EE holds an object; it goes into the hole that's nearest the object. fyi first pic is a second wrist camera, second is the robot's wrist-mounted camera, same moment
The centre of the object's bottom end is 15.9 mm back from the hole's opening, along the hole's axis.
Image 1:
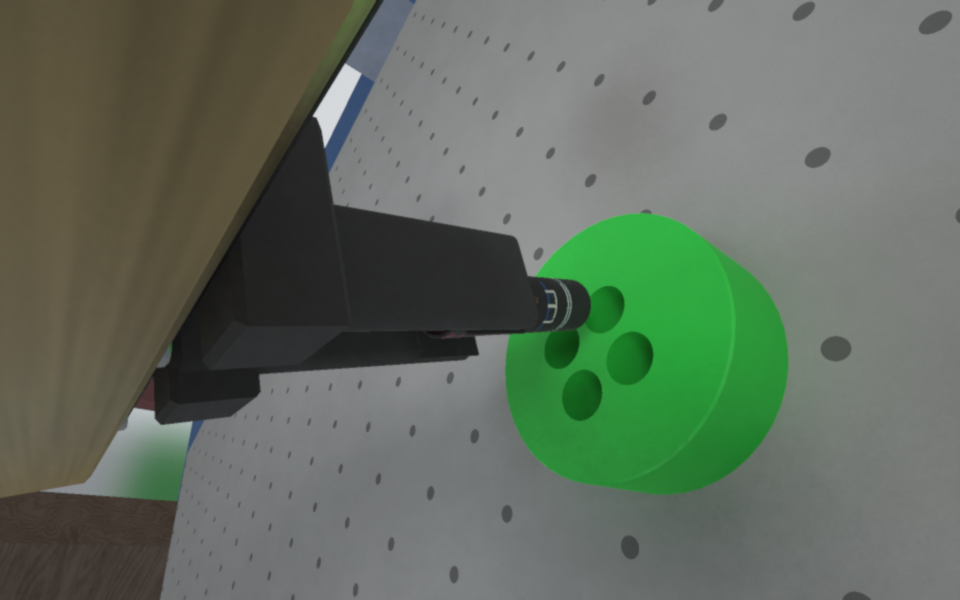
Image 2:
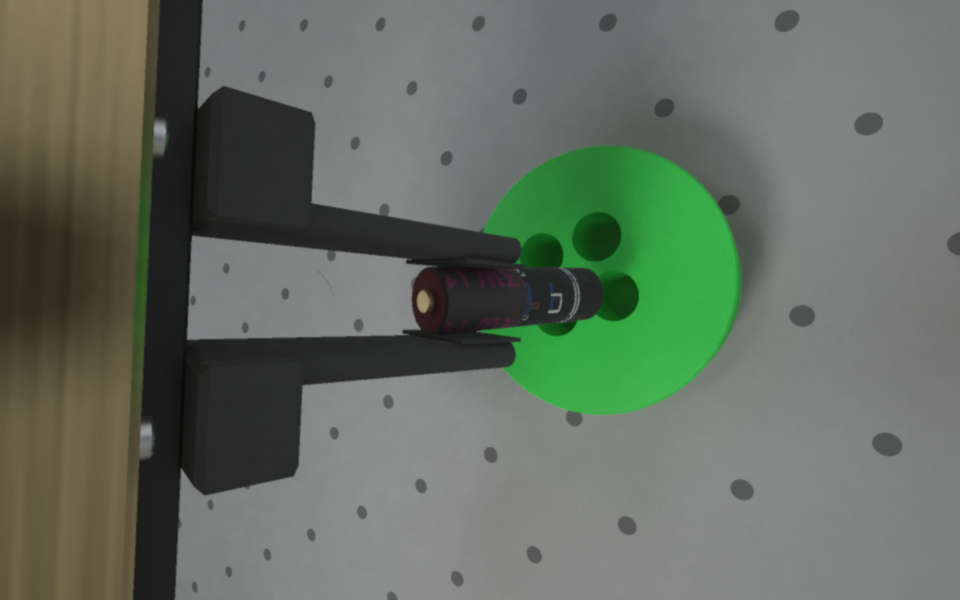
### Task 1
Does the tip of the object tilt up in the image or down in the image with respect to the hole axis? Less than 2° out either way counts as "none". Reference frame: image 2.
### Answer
up
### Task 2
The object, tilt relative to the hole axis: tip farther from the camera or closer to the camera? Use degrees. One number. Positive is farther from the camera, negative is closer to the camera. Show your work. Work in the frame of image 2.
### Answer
If it were straight, the object would be seen about 18° from end-on
It's seen about 39° from end-on
Its tail end leans 39 - 18 = 21° farther from the camera, so its tip points closer to the camera
Final answer: -21
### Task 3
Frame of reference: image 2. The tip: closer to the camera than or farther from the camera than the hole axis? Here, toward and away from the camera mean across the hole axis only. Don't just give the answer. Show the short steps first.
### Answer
Image 2: tip at (582, 293), hole at (612, 295)
Image 1: tip at (569, 304), hole at (603, 309)
Let g be the gap along the axis, d the offset away from image 2's camera, and s the offset downward in image 2
s ≈ 0.2 mm
In image 2 it looks 7.9 mm out along the axis: 0.25 g + 0.97 d = 7.9
In image 1 it looks 8.9 mm out along the axis: 0.68 g - 0.46 d - 0.56 s = 8.9
Solving: g = 16.0 mm, d = 4.0 mm
Final answer: farther
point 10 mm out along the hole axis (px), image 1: (581, 299)
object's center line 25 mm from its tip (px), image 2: (516, 297)
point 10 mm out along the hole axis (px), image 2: (603, 295)
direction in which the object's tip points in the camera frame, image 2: [0.78, -0.04, 0.63]
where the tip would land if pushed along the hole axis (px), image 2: (599, 295)
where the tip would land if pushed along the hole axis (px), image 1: (605, 321)
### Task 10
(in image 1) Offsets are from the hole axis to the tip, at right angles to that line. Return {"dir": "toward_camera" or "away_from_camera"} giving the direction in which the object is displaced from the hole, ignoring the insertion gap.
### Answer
{"dir": "toward_camera"}
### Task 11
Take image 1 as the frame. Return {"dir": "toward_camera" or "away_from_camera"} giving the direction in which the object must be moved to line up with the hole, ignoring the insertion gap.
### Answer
{"dir": "away_from_camera"}
